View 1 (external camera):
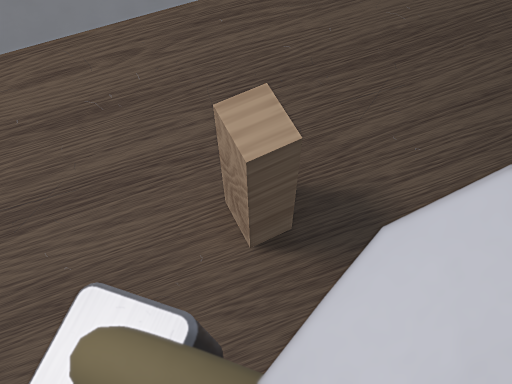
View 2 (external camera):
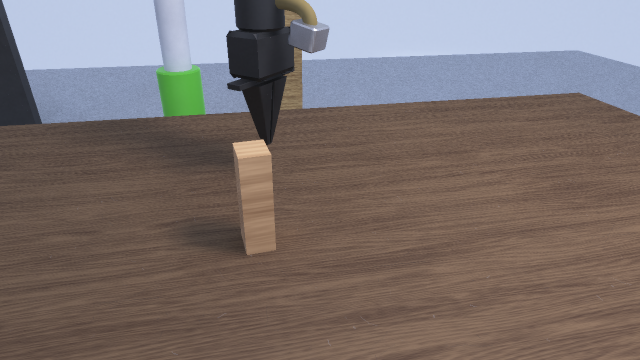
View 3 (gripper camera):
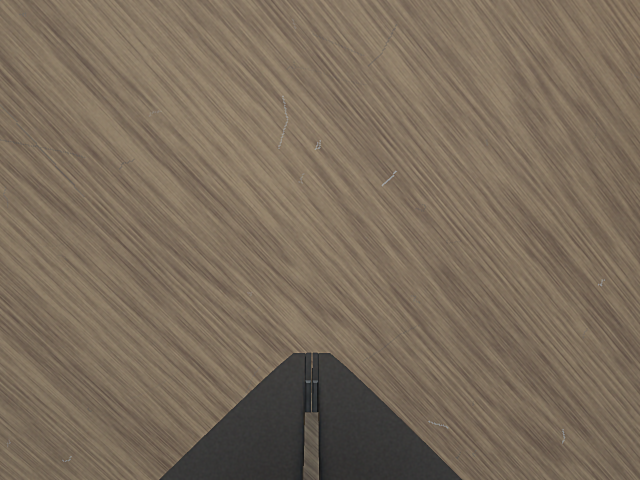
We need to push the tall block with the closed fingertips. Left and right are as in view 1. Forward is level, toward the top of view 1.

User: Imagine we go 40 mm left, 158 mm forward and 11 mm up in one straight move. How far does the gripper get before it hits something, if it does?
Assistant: About 103 mm
